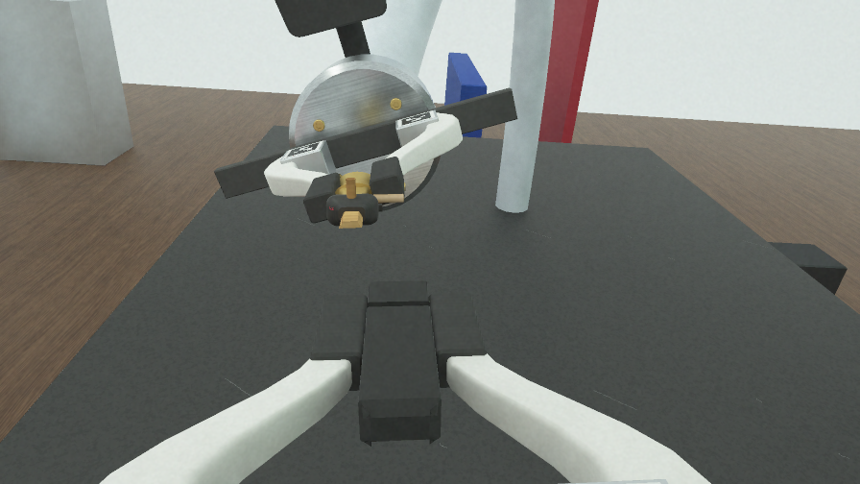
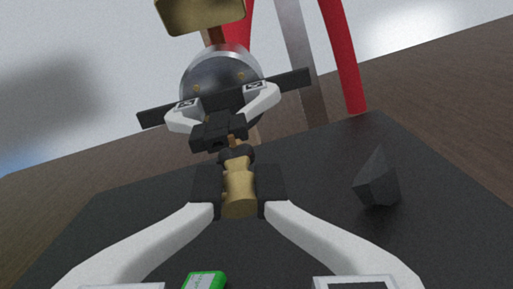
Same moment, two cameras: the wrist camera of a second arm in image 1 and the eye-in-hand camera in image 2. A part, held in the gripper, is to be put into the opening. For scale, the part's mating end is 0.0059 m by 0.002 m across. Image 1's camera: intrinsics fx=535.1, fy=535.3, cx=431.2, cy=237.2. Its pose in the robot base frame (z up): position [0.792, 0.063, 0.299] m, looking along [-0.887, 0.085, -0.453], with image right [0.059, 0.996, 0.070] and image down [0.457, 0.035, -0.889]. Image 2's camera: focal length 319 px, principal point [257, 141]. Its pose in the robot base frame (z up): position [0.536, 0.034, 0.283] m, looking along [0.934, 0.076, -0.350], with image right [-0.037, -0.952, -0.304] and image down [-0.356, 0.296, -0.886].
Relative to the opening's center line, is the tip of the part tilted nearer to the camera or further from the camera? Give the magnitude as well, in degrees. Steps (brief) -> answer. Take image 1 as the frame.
Tip at [350, 224]
30 mm back along its center line: [355, 194]
If it were straight, that would be at [357, 189]
The difference has a component of 5.3 px further from the camera
At about 3.07 px/mm, that's 5.3 / 3.07 = 1.7 mm
Its tail end leans asin(1.7 / 30) = 3° that way, so its tip points nearer to the camera
So: Nearer, 3°
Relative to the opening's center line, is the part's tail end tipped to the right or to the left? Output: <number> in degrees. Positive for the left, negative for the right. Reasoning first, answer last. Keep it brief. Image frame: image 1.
Tip at [350, 224]
30 mm back along its center line: [355, 194]
If it were straight, that would be at [357, 189]
The difference has a component of 1.8 px to the left
At about 3.25 px/mm, that's 1.8 / 3.25 = 0.6 mm
Its tail end leans asin(0.6 / 30) = 1° that way, so its tip points to the right
So: 1
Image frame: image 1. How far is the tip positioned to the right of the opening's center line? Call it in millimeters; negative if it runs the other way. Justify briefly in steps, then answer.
Tip at [350, 224], opening at [398, 296]
Gap along the axis ≈ 22.4 mm
Pushed straight in, it lands at [342, 261]
Its miss has a component of 58.6 px to the left
Scale that way ≈ 4.49 px/mm
Offset = 58.6 / 4.49 = 13.1 mm
So: -13.1
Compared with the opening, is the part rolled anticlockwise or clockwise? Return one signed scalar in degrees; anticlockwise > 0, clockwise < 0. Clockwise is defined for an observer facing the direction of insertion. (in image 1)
-1
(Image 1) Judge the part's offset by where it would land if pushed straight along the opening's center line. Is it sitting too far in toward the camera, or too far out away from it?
Too far in toward the camera
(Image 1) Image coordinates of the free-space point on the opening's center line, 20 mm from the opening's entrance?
[397, 259]
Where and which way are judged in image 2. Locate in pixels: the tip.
[235, 141]
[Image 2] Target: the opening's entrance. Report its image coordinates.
[217, 144]
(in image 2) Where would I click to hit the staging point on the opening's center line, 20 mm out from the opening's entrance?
[215, 163]
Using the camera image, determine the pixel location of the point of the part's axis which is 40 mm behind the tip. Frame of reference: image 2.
[239, 198]
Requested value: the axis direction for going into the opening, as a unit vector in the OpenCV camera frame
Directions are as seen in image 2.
[-0.06, -0.42, 0.90]
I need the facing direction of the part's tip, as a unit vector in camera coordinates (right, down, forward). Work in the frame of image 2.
[-0.10, -0.46, 0.88]
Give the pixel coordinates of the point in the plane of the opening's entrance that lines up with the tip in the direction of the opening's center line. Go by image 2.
[235, 122]
